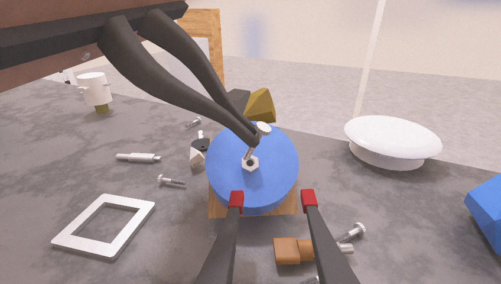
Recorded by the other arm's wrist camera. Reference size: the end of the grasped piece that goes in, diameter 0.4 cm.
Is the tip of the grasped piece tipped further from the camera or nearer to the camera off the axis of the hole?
nearer
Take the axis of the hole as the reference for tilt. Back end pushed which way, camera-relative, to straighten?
Toward the camera.
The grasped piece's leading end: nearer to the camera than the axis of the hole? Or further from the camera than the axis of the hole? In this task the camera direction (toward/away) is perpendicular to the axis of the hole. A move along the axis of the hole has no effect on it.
nearer
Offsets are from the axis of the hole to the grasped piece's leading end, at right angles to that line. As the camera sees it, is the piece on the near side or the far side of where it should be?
the near side
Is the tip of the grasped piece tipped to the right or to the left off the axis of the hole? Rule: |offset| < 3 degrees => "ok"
left
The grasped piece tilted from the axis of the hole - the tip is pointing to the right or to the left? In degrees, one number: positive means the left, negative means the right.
21.3
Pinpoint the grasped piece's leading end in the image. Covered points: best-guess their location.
(245, 158)
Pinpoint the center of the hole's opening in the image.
(250, 162)
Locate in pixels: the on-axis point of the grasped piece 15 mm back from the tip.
(255, 141)
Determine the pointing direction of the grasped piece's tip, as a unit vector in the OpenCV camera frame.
[-0.39, 0.71, 0.58]
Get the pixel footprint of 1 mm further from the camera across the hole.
1.2
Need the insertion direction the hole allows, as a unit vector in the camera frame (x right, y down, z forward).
[-0.02, 0.46, 0.89]
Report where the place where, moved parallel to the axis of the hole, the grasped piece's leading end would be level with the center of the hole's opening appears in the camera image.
(245, 175)
